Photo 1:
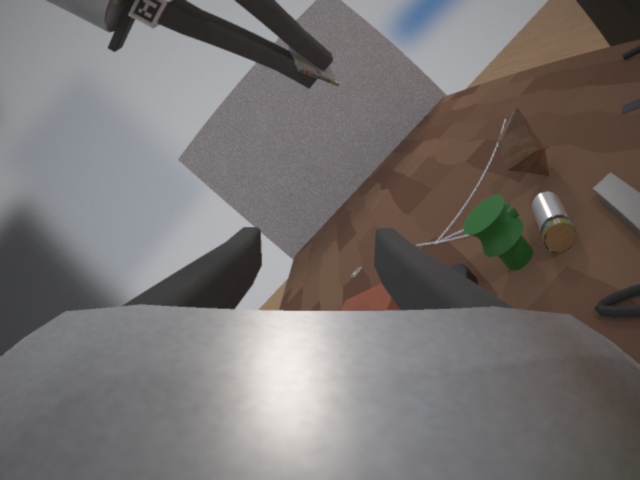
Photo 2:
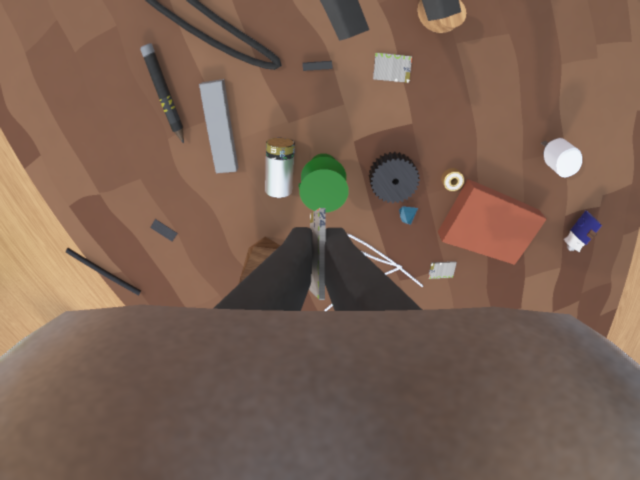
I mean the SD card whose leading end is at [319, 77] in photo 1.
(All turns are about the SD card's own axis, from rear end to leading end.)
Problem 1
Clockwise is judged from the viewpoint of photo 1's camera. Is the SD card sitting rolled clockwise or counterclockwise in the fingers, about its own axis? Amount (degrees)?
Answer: 9.1° counterclockwise
